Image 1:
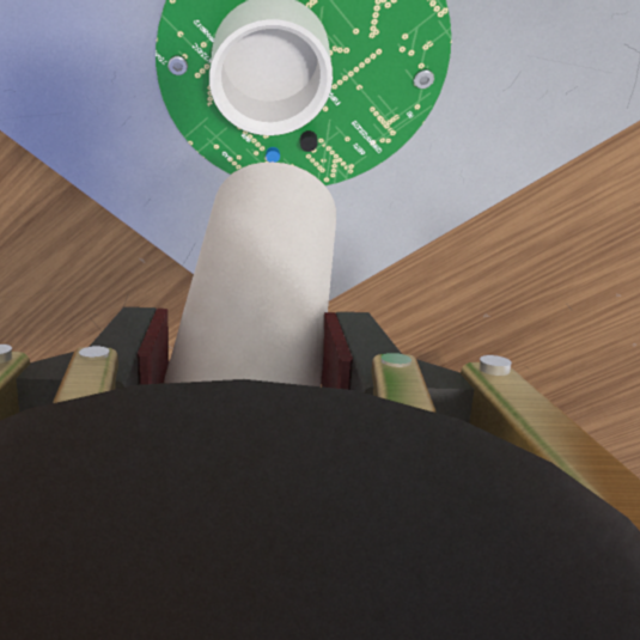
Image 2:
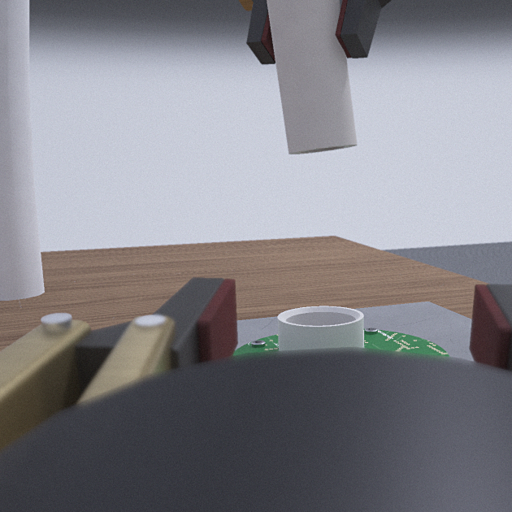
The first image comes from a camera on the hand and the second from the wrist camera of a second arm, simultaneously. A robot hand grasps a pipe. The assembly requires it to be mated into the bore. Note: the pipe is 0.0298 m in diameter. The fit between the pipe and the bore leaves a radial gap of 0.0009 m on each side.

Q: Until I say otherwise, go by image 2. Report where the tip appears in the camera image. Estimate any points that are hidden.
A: (323, 149)
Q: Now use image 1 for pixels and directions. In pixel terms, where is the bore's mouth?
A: (270, 81)
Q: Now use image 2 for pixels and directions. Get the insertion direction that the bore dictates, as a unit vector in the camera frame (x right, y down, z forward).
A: [0.01, 0.97, 0.24]
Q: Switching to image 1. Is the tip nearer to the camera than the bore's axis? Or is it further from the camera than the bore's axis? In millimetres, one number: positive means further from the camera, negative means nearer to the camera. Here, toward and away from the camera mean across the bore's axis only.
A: -5.2
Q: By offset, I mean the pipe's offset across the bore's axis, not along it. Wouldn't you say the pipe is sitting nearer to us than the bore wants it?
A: Yes
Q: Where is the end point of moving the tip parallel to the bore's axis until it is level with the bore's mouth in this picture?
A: (272, 65)
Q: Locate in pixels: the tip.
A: (274, 214)
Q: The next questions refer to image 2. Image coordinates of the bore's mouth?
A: (320, 315)
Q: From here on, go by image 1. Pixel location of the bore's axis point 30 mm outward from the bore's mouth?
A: (271, 134)
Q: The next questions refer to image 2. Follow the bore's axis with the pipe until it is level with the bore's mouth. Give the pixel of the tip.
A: (325, 313)
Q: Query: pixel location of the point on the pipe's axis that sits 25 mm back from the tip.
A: (315, 89)
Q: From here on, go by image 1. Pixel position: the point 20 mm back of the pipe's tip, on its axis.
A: (263, 271)
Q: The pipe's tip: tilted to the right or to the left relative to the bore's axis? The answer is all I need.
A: Right
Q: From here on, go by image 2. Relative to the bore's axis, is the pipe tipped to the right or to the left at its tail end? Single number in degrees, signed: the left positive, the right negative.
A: 7
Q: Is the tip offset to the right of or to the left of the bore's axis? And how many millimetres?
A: 2.3 mm right
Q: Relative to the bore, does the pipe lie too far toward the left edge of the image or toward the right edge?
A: It lies too far toward the right edge.
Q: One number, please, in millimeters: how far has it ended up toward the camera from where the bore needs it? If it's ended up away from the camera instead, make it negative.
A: -4.7 mm
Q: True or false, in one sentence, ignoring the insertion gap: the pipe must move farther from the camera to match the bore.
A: False, it must not move farther from the camera.
